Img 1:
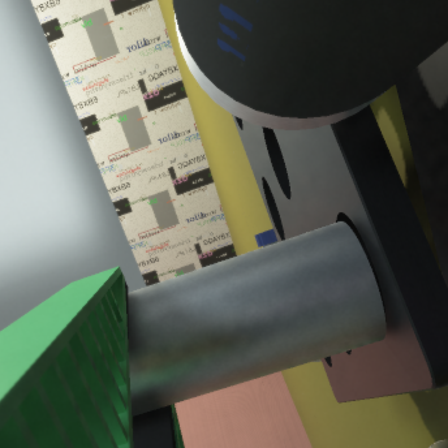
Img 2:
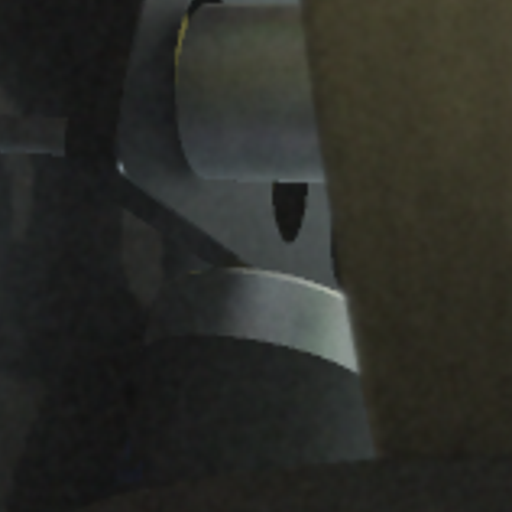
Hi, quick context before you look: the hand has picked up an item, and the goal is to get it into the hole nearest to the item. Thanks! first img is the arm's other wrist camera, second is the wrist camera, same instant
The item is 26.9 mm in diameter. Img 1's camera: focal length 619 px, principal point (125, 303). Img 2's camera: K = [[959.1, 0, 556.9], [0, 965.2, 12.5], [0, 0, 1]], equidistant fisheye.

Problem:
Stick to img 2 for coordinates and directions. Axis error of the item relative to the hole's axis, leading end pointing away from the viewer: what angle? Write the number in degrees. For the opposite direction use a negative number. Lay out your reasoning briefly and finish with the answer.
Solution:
Leading end at (208, 91)
10 mm back along its center line: (269, 92)
If it were straight, that would be at (269, 92)
The difference has a component of 0.0 px toward the viewer
At about 1.92 px/mm, that's 0.0 / 1.92 = 0.0 mm
Its back end leans asin(0.0 / 10) = 0° that way
Final answer: 0
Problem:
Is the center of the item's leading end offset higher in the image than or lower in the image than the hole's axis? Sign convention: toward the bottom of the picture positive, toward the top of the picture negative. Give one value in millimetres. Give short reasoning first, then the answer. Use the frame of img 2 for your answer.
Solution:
Leading end at (208, 91), hole at (208, 77)
Gap along the axis ≈ 1.2 mm
Pushed straight in, it lands at (201, 91)
Its miss has a component of 13.7 px toward the bottom of the picture
Scale that way ≈ 6.43 px/mm
Offset = 13.7 / 6.43 = 2.1 mm
Final answer: 2.1
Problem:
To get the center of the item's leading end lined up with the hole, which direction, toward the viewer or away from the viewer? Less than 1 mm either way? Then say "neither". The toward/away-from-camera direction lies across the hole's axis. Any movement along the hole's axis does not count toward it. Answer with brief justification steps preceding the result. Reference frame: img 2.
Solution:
Img 2: leading end at (208, 91), hole at (208, 77)
Img 1: leading end at (360, 280), hole at (359, 272)
Let g be the gap along the axis, d the offset away from img 2's camera, and s the offset downward in img 2
s ≈ 2.1 mm
In img 2 it looks 0.0 mm out along the axis: 0.93 g + 0.36 d = 0.0
In img 1 it looks 1.7 mm across the axis (down is positive): -0.85 d - 0.52 s = 1.7
Solving: g = 1.3 mm, d = -3.3 mm
Final answer: Away
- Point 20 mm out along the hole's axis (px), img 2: (329, 79)
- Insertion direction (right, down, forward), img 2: [-1.00, 0.00, 0.00]
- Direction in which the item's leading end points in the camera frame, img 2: [-1.00, 0.00, 0.00]
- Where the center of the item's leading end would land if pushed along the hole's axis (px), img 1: (365, 278)
